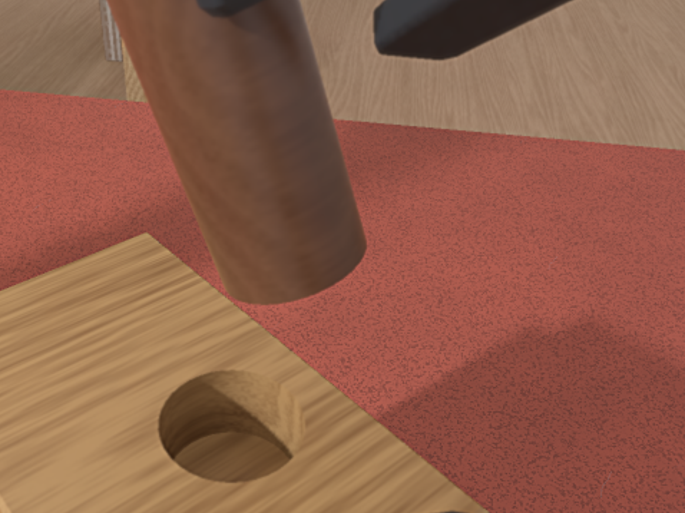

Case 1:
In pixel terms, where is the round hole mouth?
(231, 421)
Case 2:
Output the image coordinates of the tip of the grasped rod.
(293, 259)
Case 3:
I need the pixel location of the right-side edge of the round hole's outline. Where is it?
(305, 424)
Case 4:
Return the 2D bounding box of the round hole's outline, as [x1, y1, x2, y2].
[158, 370, 304, 482]
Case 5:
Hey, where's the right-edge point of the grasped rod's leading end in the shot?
(366, 240)
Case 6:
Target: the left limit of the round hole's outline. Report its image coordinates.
(158, 418)
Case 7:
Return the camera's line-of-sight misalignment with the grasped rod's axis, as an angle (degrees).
60.5
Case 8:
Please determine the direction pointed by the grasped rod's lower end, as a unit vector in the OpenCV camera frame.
[0.32, 0.80, 0.50]
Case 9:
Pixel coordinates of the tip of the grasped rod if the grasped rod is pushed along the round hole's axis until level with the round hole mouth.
(284, 395)
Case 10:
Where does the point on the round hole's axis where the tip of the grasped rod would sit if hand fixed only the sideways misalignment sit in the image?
(231, 283)
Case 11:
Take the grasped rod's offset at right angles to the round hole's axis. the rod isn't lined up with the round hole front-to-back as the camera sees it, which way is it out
back, away from the camera
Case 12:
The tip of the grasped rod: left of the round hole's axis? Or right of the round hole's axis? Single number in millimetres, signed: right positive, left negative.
9.6
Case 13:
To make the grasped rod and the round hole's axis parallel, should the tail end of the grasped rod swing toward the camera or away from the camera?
Toward
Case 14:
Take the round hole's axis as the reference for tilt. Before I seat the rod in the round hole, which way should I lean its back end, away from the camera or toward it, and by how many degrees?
Toward the camera, by 5.4 degrees.
